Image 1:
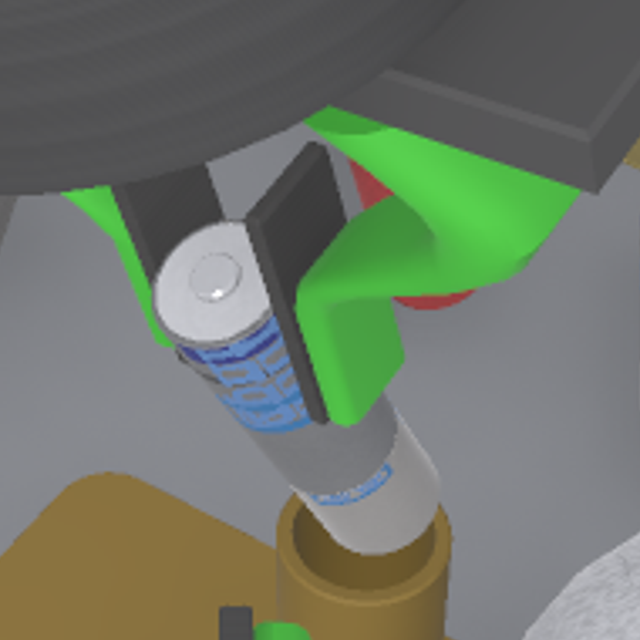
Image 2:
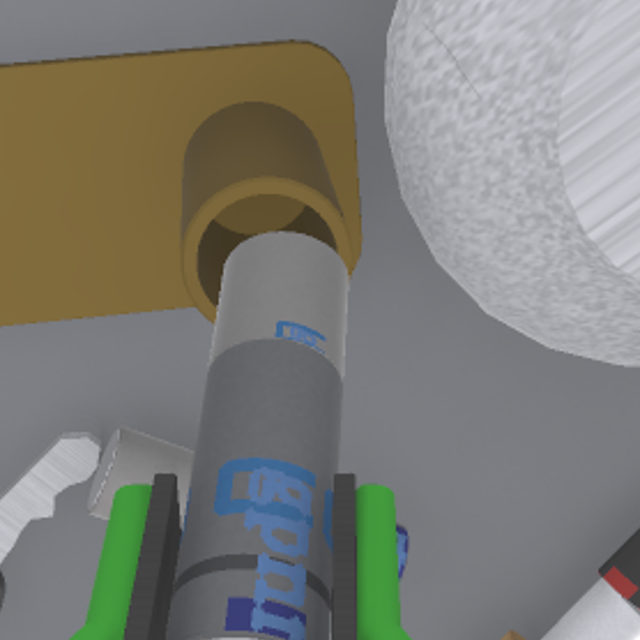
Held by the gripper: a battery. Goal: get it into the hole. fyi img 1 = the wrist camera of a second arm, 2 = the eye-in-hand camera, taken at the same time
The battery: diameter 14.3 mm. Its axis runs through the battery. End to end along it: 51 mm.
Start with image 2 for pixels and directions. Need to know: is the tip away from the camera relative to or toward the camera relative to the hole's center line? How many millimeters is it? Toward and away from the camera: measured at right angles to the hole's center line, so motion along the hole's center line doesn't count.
0.4 mm toward
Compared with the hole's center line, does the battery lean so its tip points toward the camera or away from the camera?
toward
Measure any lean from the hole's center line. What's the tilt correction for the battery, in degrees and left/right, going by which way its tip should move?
11.2° left
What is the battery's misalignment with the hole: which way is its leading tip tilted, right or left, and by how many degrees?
Right, 11.2 degrees
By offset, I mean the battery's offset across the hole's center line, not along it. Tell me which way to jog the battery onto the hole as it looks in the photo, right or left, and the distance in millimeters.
Left, 1.8 millimeters
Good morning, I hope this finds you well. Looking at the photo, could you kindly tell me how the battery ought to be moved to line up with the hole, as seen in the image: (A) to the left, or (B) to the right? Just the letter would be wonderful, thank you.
A
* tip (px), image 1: (381, 498)
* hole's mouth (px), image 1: (363, 532)
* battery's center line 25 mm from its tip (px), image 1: (307, 400)
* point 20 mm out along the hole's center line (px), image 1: (367, 418)
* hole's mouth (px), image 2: (267, 261)
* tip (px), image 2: (286, 276)
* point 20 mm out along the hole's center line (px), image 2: (278, 327)
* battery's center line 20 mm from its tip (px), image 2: (272, 410)
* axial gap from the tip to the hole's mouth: 6.9 mm
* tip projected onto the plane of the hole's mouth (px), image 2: (282, 255)
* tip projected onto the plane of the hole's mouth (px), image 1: (379, 536)
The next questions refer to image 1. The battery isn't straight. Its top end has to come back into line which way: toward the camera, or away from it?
away
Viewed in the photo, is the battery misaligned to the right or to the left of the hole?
Right
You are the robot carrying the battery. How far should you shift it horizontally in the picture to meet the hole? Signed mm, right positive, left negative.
-1.9 mm
